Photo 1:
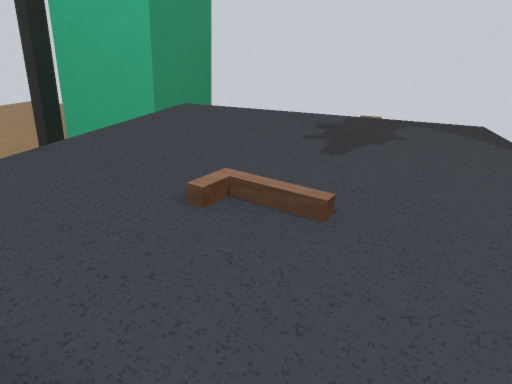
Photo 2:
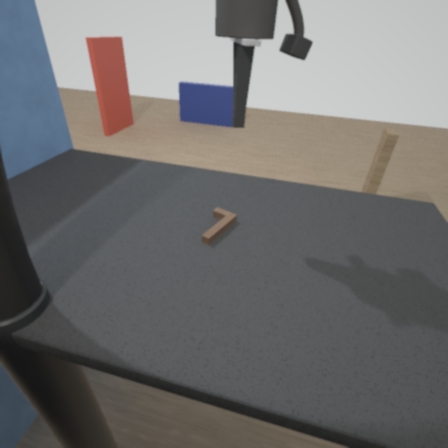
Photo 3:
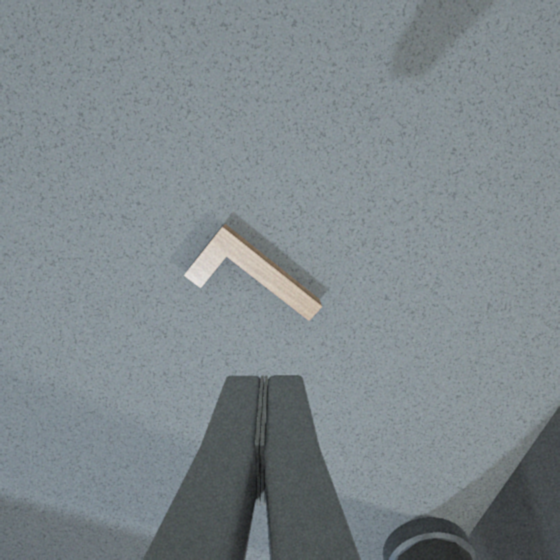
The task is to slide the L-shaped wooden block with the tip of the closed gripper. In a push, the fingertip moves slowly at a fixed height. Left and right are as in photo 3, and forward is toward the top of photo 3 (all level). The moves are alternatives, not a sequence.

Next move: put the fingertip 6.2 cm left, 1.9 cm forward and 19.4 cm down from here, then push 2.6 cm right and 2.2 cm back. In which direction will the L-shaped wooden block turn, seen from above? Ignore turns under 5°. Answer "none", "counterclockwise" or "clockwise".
none

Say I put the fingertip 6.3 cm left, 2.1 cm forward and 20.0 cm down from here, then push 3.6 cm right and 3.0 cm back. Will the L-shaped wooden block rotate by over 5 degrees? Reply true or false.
false

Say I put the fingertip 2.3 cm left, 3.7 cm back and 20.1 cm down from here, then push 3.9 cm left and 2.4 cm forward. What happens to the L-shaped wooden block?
It slides, and turns clockwise by about 15° (seen from above).

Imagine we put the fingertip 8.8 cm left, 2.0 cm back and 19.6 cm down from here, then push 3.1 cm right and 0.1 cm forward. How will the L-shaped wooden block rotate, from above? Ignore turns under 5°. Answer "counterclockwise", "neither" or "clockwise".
neither

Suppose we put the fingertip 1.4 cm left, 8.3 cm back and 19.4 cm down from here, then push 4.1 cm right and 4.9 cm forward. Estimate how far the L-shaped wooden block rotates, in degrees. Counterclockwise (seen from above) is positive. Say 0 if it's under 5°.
23

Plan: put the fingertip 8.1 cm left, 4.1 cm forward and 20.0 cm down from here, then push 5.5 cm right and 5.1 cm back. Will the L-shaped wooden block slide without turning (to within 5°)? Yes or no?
Yes

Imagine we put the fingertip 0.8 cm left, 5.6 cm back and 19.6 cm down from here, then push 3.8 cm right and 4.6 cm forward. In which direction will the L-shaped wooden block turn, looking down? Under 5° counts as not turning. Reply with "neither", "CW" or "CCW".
CCW

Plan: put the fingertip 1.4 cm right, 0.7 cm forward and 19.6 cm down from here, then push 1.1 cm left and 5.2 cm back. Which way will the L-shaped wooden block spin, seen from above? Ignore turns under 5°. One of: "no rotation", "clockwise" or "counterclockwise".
clockwise
